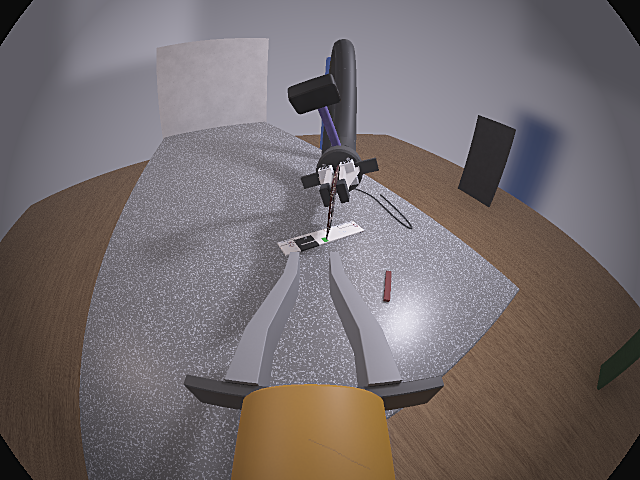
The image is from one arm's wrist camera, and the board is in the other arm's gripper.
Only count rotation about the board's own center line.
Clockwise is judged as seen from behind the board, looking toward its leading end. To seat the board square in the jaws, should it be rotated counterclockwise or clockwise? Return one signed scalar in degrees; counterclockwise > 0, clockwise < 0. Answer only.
-22

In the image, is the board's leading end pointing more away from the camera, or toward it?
toward
